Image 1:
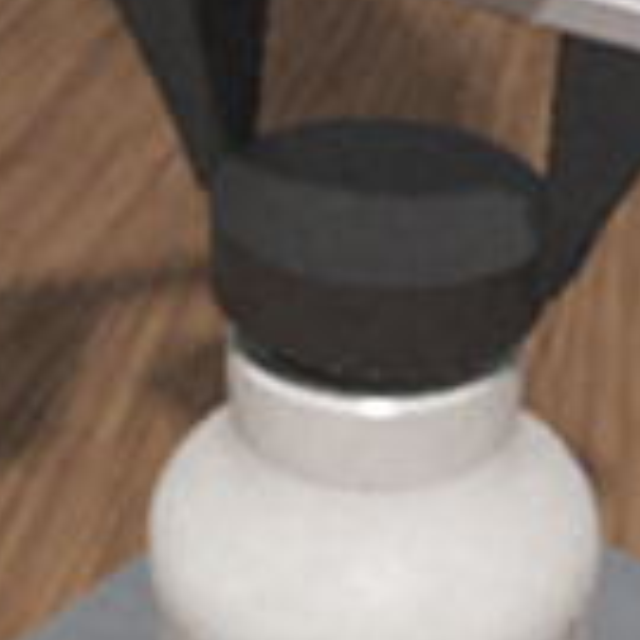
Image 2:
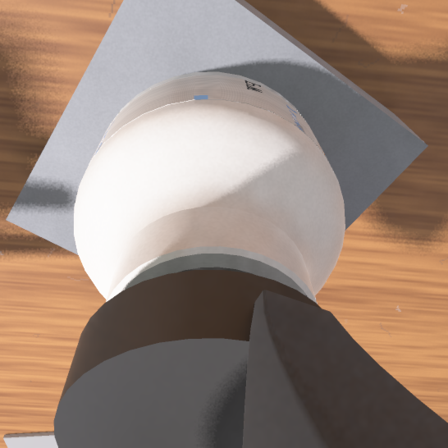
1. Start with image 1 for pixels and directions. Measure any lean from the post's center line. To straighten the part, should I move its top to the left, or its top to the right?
Top to the left
